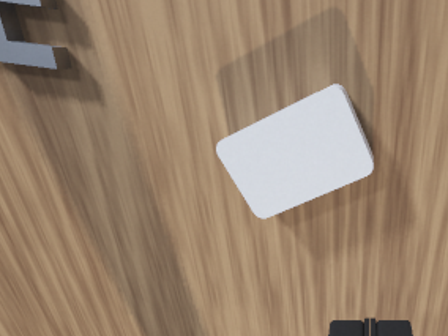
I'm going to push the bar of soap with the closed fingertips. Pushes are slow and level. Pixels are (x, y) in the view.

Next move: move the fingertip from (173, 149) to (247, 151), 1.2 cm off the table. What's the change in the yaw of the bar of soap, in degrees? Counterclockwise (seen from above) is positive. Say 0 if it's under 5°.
0
